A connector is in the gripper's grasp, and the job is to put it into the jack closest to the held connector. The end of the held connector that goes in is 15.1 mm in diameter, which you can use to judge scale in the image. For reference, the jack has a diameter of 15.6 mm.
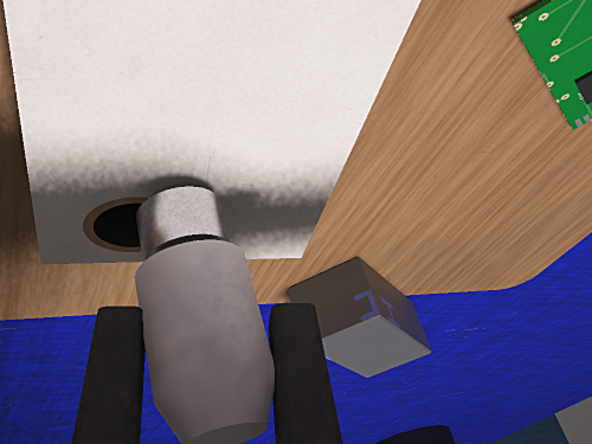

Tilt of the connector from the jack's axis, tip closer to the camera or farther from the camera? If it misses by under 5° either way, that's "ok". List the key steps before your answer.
If it were straight, the connector would be seen about 56° from end-on
It's seen about 57° from end-on
Its back end leans 57 - 56 = 1° farther from the camera, so its tip points closer to the camera
So: ok

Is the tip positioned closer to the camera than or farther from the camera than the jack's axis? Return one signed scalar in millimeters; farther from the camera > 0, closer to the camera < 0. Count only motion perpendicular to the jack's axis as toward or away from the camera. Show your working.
Tip at [176, 200], jack at [135, 226]
Gap along the axis ≈ 0.7 mm
Pushed straight in, it lands at [175, 197]
Its miss has a component of 26.0 px closer to the camera
Scale that way ≈ 2.98 px/mm
Offset = 26.0 / 2.98 = 8.7 mm
So: -8.7
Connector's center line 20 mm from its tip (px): [197, 302]
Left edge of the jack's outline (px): [93, 228]
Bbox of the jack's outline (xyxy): [93, 203, 176, 247]
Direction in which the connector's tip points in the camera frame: [-0.22, -0.79, 0.57]
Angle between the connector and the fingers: 11°
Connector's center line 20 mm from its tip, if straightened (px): [183, 302]
